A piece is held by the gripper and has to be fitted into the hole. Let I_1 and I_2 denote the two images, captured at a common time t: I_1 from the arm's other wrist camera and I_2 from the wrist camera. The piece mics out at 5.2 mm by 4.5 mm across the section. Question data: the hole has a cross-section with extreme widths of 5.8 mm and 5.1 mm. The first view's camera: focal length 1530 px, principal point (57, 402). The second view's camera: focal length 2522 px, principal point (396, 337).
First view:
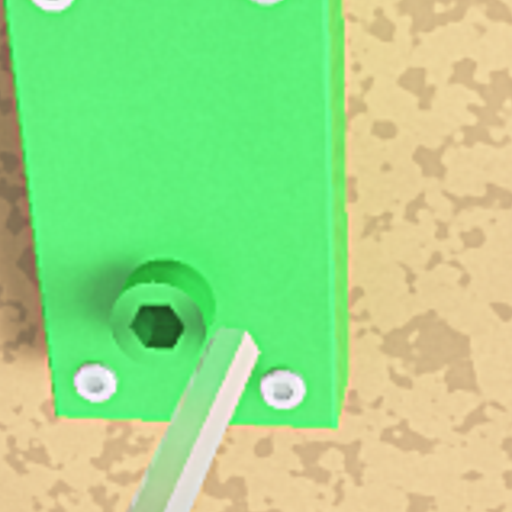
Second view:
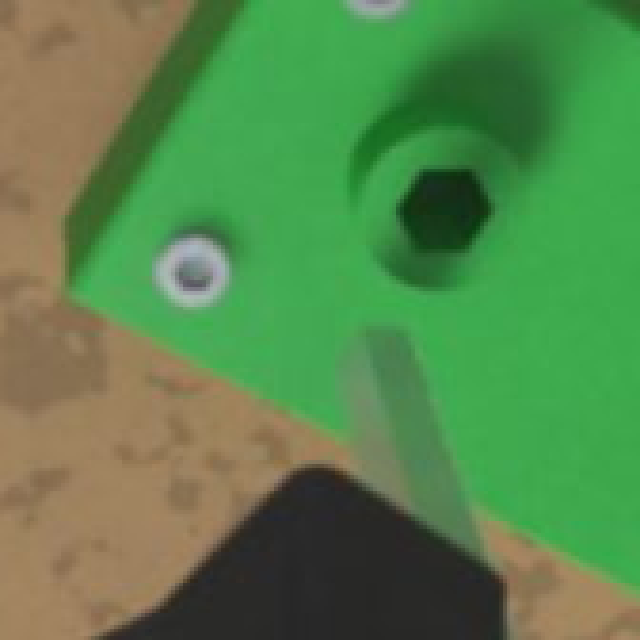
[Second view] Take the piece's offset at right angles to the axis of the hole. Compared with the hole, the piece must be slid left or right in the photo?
Right
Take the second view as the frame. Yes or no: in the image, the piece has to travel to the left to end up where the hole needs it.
No
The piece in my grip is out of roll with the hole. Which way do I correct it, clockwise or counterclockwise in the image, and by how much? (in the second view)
Counterclockwise, by 5.3°.
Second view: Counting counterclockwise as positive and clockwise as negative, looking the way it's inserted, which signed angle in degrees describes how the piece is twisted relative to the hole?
-5.3°
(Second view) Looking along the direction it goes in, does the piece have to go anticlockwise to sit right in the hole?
Yes
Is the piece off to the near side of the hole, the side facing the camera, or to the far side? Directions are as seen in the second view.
far
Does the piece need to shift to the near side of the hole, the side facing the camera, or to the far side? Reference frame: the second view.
near
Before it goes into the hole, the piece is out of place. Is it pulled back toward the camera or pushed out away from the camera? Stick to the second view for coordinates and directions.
Pushed out
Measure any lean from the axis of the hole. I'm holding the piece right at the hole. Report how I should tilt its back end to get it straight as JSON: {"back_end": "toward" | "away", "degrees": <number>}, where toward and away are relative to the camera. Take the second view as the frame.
{"back_end": "away", "degrees": 8.7}
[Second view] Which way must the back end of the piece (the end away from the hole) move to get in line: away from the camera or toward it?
Away from the camera
